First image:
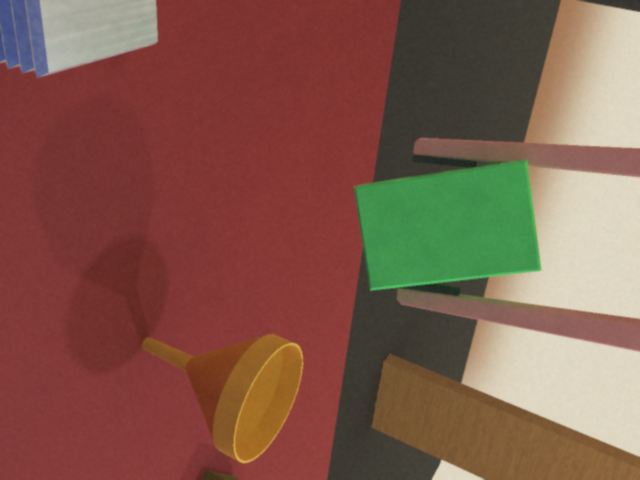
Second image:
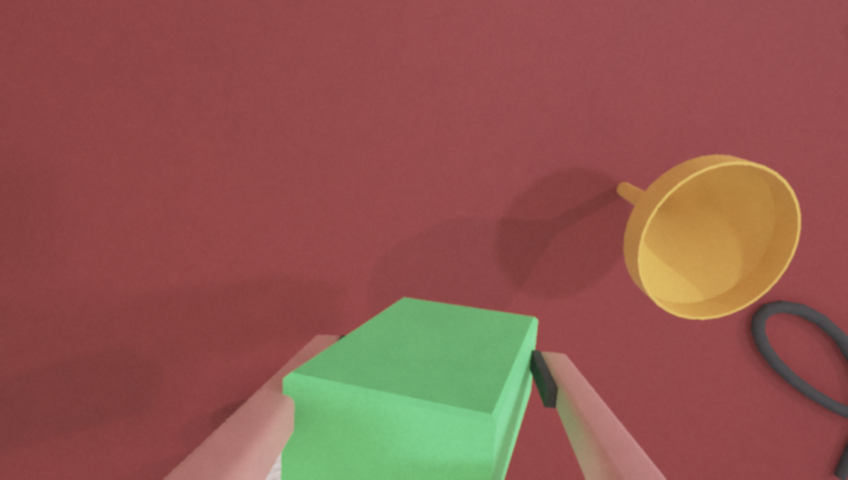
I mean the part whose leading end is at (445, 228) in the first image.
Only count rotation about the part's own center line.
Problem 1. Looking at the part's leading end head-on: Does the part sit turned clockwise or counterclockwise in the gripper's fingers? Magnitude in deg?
15° counterclockwise
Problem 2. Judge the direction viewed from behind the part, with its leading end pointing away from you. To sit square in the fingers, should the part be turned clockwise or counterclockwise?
Counterclockwise
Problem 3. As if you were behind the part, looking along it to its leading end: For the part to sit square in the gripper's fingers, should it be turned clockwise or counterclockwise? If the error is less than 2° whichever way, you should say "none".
Counterclockwise
